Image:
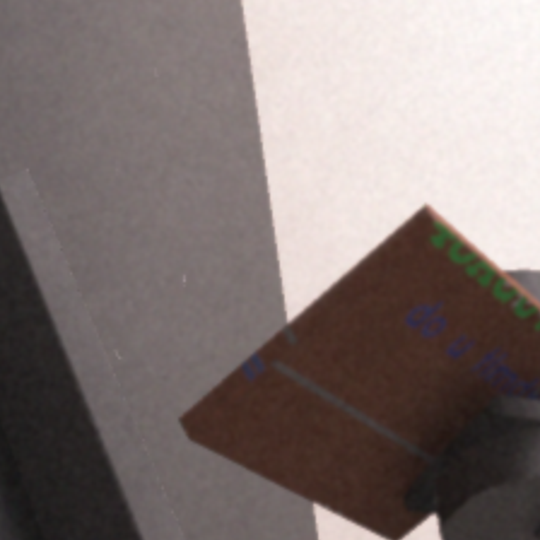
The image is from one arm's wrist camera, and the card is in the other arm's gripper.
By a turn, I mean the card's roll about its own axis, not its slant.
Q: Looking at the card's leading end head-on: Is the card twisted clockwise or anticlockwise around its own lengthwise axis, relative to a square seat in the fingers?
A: Anticlockwise

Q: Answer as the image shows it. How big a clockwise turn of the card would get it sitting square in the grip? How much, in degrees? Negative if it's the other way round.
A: 20
